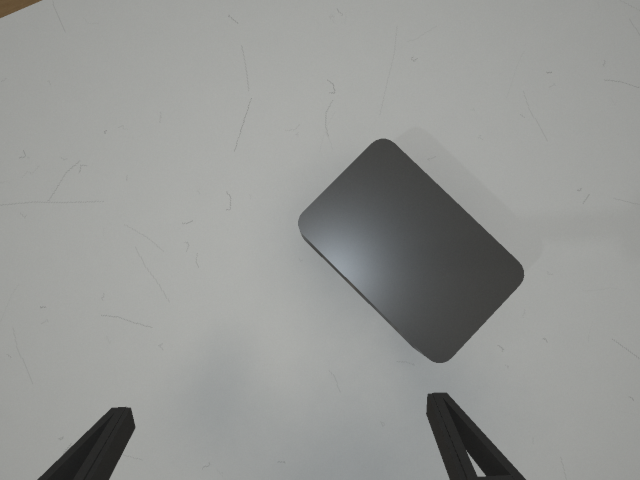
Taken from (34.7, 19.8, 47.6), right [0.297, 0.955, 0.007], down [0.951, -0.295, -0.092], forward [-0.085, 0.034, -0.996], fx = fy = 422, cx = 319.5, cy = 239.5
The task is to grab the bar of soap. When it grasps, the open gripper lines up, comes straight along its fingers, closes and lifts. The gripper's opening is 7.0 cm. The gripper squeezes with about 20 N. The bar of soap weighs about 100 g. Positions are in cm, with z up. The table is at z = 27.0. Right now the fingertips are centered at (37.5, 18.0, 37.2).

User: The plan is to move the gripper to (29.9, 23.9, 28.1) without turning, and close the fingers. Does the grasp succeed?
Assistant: No.
